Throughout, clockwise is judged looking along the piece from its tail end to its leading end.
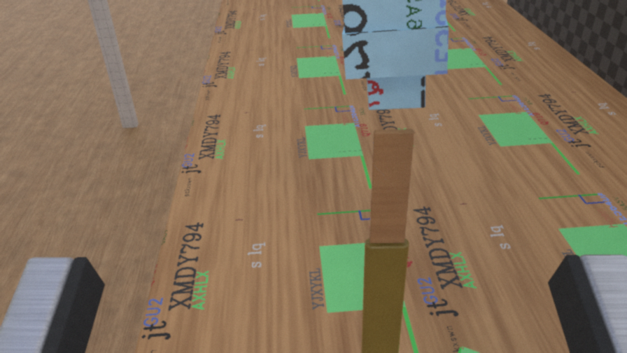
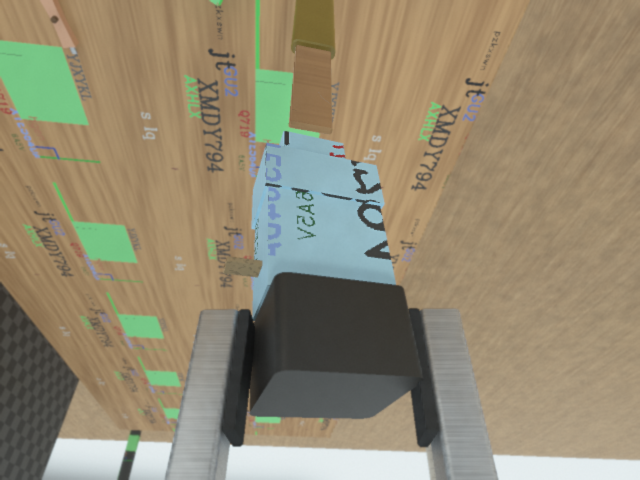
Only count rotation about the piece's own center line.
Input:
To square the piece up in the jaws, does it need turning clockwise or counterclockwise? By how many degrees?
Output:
counterclockwise, 19°

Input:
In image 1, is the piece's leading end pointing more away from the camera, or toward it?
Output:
away
